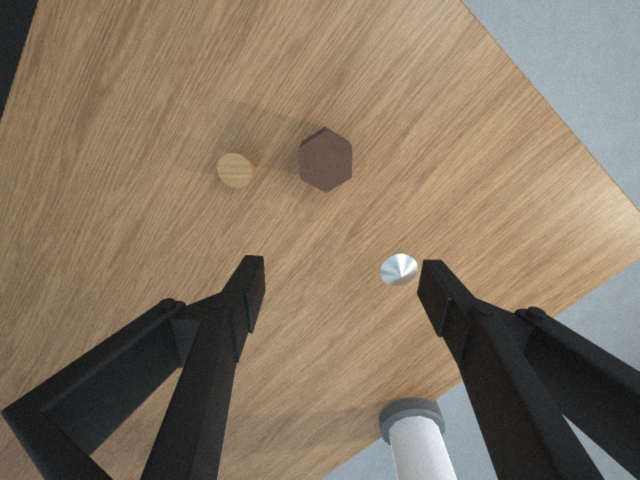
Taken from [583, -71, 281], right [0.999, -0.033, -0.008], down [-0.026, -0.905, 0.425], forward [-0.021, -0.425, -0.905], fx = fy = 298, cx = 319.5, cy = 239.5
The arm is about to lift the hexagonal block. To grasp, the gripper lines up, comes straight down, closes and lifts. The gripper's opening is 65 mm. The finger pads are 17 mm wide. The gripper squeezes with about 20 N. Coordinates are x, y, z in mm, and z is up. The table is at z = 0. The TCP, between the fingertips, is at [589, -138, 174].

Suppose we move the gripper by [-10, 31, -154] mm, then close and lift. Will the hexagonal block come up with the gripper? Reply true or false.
true
